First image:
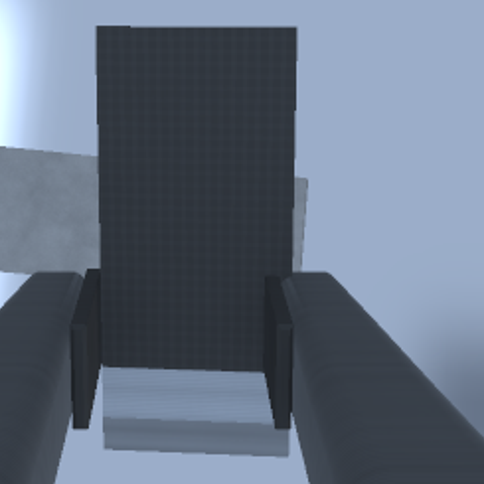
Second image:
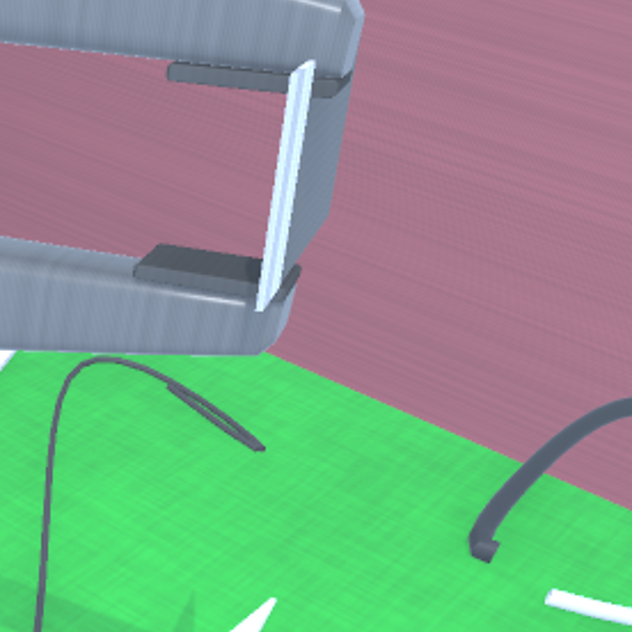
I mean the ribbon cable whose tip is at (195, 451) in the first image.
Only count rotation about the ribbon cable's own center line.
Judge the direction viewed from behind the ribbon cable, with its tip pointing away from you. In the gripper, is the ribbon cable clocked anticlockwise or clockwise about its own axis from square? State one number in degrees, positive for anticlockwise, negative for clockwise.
-5
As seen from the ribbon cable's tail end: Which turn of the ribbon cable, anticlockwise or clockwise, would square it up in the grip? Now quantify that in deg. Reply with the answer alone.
anticlockwise, 5°
